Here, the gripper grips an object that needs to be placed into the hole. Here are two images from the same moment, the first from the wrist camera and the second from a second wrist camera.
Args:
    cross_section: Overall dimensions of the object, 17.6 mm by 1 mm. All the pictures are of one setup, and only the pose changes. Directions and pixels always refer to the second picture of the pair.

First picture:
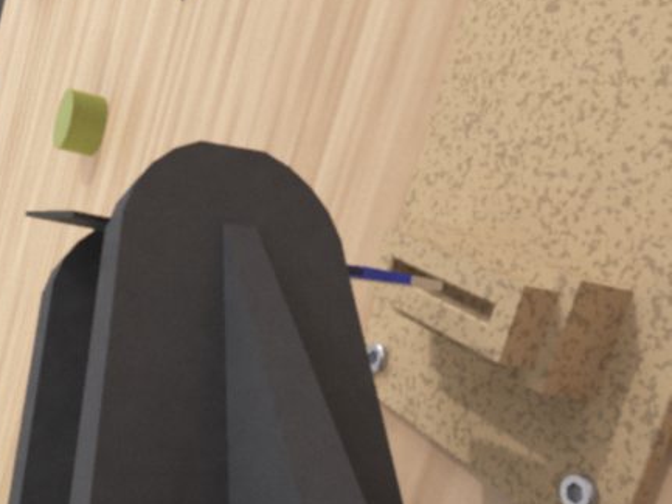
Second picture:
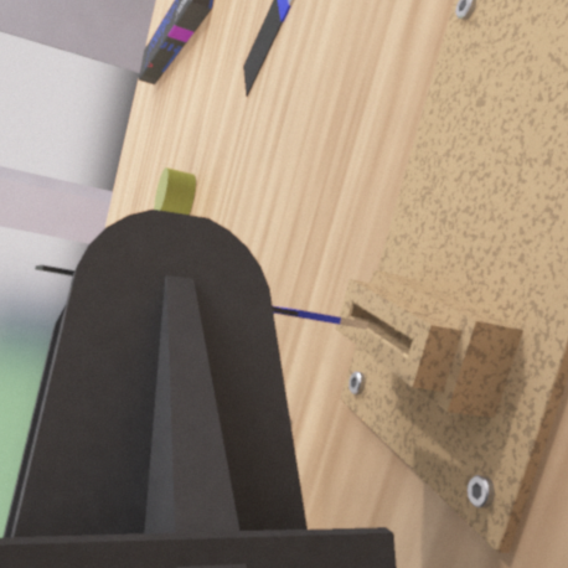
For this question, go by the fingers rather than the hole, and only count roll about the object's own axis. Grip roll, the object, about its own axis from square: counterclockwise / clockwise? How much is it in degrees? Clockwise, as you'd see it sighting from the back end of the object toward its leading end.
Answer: clockwise, 21°

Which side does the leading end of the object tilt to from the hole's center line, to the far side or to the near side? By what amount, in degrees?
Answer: 0°

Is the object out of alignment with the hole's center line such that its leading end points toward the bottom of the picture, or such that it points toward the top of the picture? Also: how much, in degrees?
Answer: 0°

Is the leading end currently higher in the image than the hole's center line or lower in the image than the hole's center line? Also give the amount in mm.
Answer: lower, 0.1 mm
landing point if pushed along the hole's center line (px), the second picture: (377, 328)

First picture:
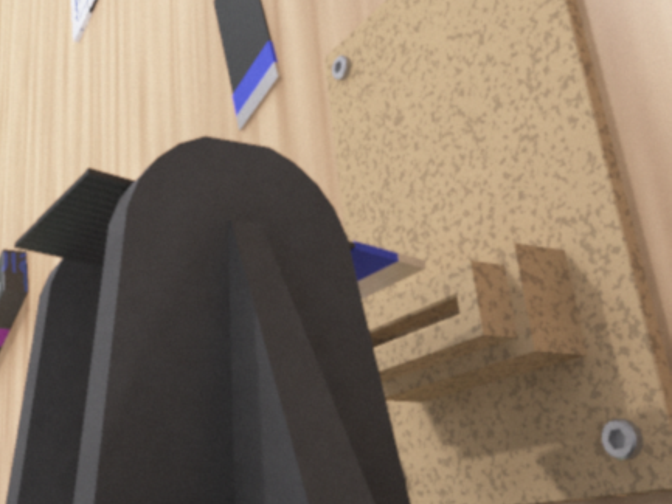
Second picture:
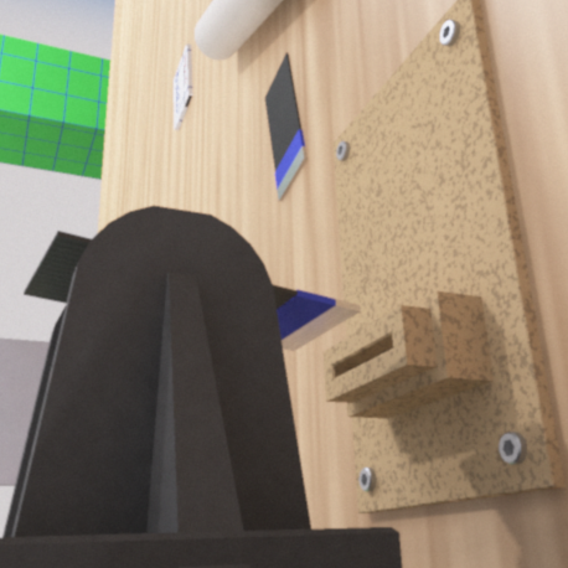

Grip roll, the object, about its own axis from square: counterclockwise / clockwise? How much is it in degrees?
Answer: counterclockwise, 5°

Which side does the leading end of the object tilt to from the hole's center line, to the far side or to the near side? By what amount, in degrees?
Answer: far side, 5°

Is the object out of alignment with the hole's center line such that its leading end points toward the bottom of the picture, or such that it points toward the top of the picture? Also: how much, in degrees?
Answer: down, 6°

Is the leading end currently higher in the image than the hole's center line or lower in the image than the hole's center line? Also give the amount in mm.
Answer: higher, 3.7 mm
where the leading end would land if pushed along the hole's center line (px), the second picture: (372, 334)

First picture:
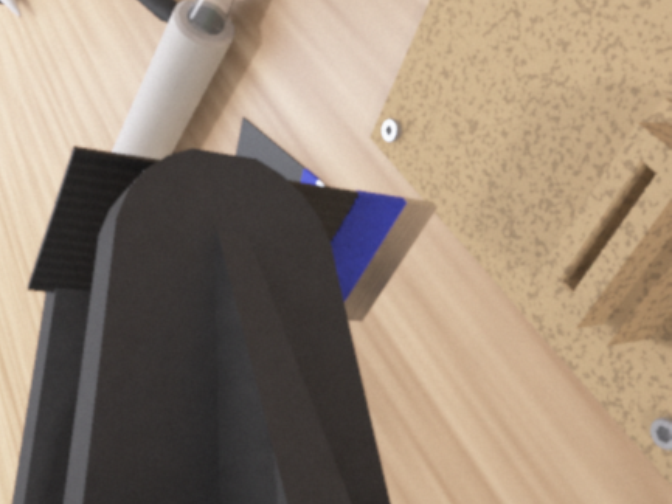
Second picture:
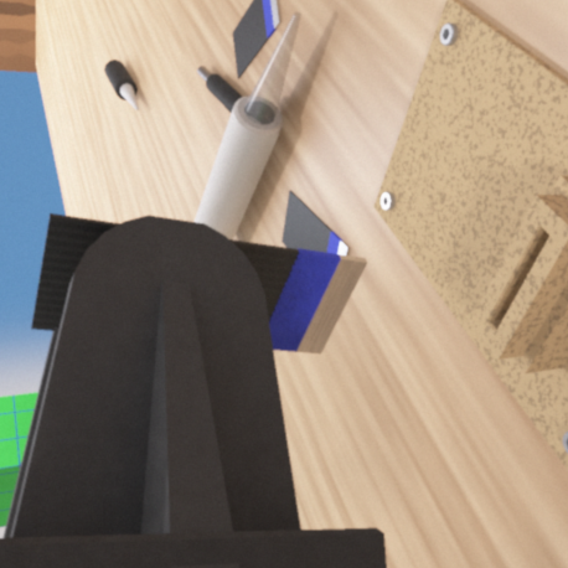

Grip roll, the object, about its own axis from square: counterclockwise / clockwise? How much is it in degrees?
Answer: counterclockwise, 30°

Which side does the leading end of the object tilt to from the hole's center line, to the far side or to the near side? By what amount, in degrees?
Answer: 0°

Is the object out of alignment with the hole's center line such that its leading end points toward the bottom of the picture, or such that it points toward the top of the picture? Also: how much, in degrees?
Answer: down, 10°

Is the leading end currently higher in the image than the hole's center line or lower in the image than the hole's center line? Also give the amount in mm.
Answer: lower, 1.8 mm
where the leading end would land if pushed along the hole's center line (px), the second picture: (493, 294)
